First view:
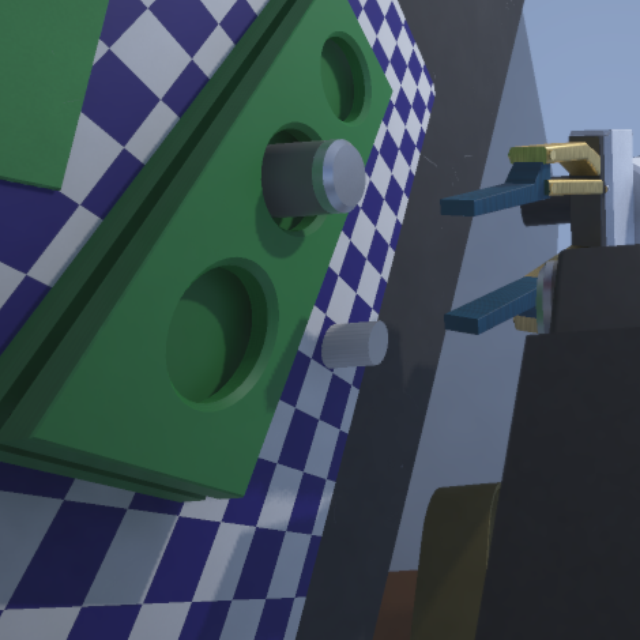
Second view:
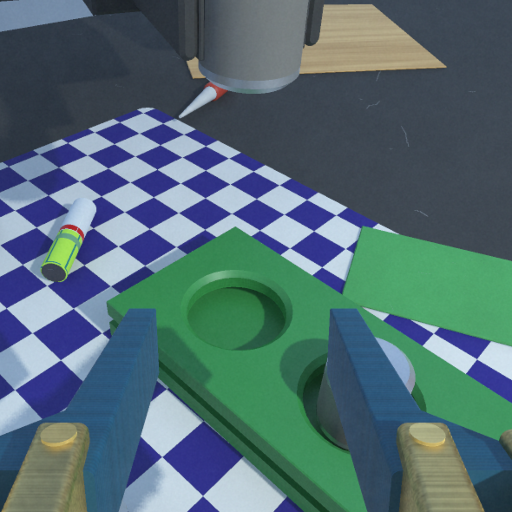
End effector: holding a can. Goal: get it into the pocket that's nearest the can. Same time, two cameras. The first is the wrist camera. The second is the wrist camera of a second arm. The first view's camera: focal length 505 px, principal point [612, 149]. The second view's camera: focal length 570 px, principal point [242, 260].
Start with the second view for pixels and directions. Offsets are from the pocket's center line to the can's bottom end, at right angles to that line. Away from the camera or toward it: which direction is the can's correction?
Away from the camera.
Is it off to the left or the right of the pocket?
left
